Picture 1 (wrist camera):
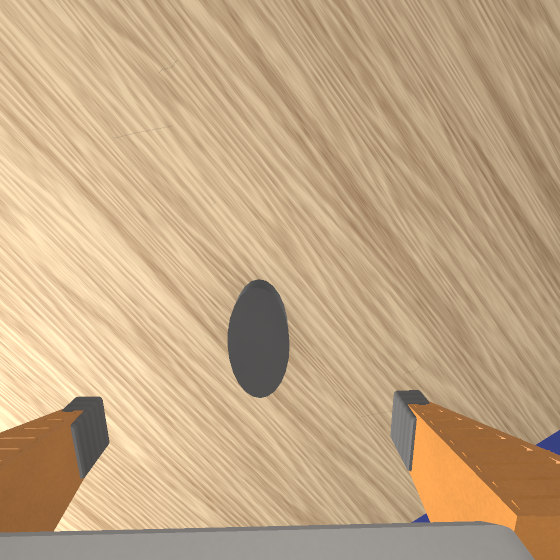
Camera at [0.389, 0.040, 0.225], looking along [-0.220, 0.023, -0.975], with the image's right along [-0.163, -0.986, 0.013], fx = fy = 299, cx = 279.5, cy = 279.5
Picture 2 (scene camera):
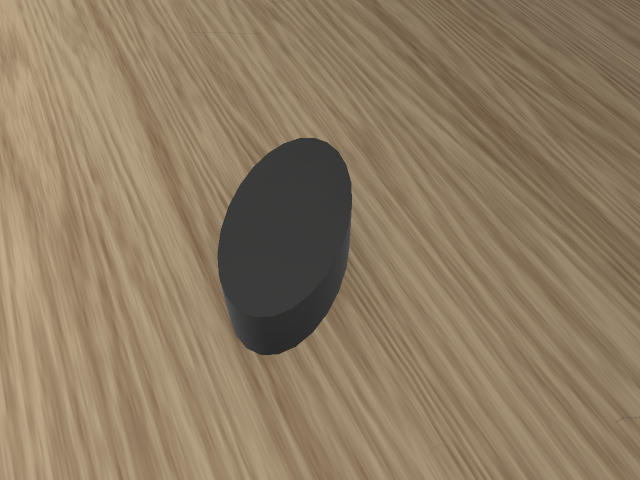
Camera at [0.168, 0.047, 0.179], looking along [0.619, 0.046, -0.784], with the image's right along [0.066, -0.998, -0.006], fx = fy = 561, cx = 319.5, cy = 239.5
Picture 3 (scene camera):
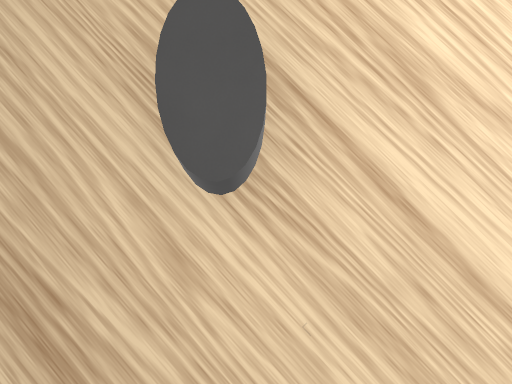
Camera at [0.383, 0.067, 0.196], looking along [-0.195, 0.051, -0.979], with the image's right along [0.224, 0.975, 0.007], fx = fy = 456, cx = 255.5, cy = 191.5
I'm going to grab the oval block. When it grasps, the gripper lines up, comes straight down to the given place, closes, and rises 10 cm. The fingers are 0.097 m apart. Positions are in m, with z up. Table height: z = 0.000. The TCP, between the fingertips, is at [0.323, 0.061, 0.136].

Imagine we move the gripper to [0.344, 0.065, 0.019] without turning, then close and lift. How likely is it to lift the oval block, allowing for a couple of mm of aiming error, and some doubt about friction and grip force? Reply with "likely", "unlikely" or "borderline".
borderline
